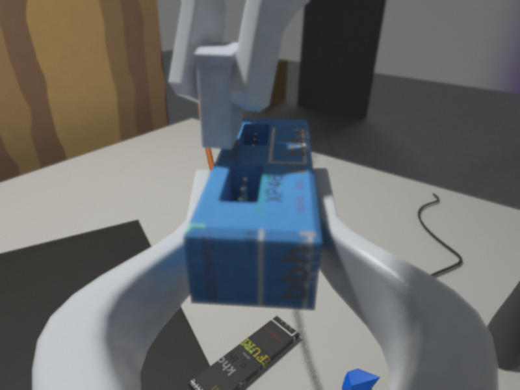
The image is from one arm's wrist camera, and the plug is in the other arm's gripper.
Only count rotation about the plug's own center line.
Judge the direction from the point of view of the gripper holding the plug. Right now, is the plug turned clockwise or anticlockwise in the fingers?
anticlockwise

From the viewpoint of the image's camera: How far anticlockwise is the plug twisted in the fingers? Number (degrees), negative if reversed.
19
